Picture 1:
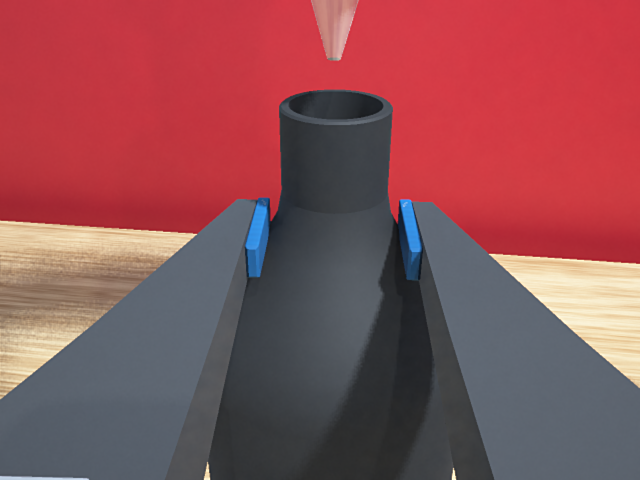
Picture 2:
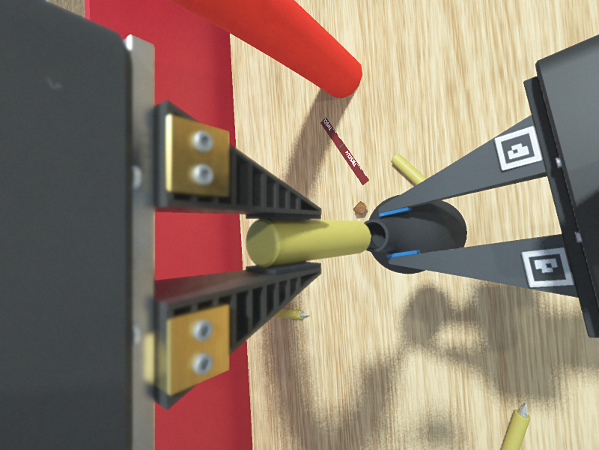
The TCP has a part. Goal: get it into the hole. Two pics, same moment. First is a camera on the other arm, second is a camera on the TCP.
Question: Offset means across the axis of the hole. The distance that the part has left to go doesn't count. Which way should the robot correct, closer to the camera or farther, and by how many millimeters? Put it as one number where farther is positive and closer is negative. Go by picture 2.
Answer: +2.4 mm
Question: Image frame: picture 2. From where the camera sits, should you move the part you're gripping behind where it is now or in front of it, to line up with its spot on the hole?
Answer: Behind
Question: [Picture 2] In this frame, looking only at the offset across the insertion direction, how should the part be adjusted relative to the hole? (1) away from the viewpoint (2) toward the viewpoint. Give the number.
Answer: 1
